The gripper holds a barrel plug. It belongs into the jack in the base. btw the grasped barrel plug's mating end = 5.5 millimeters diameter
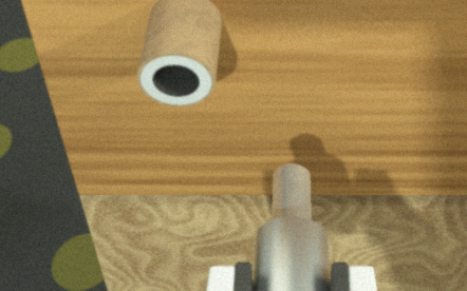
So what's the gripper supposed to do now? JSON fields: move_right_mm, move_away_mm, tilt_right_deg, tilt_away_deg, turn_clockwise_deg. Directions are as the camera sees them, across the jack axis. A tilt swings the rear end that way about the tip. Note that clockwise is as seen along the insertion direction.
{"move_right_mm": -17.0, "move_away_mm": -17.8, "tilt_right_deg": 0, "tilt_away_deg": 0, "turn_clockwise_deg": 0}

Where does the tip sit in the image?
(291,171)

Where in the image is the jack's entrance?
(176,80)

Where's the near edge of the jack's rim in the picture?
(176,64)

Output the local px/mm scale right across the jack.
7.6

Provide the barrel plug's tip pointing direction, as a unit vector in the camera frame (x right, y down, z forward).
[0.00, -0.63, 0.78]

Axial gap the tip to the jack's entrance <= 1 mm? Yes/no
Yes

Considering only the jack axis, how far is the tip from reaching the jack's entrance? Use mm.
0.2 mm

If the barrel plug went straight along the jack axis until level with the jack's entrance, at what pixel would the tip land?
(291,170)

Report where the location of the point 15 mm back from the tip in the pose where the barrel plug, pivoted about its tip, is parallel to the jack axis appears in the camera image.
(291,264)

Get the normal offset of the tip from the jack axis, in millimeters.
24.6 mm
